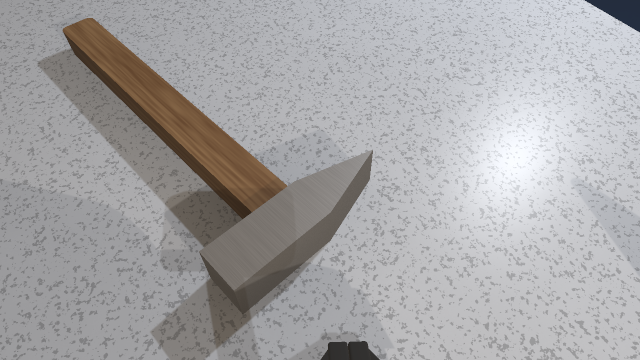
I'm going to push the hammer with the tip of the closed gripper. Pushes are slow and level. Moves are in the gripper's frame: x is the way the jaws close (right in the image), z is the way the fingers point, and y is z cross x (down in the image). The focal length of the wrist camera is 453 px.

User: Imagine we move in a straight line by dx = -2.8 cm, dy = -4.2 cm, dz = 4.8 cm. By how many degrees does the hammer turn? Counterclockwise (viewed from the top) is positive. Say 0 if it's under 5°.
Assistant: 0
